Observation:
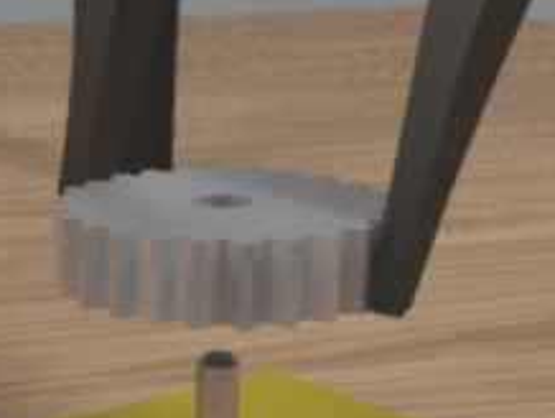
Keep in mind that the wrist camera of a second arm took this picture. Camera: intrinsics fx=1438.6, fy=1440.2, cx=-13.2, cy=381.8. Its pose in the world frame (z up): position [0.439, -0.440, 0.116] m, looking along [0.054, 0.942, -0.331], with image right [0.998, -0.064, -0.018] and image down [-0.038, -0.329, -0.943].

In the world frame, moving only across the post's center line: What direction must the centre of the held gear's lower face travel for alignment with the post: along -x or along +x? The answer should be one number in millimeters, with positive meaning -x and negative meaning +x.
0
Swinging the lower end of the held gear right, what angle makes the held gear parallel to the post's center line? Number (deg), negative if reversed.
-0.4
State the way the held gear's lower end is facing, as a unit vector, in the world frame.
[0.01, 0.01, -1.00]
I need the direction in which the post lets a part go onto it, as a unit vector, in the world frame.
[0.00, 0.00, -1.00]
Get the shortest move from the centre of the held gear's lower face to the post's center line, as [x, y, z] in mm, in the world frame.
[0.0, 0.0, 0.0]
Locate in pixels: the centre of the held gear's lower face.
(221, 279)
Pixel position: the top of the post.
(218, 354)
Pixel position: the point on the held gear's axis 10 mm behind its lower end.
(223, 216)
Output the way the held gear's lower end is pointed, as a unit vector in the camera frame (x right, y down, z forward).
[0.03, 0.94, 0.34]
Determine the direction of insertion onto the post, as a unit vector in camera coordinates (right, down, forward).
[0.02, 0.94, 0.33]
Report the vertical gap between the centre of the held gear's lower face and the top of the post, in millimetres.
12
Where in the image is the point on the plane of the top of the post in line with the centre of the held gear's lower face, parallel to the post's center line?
(218, 354)
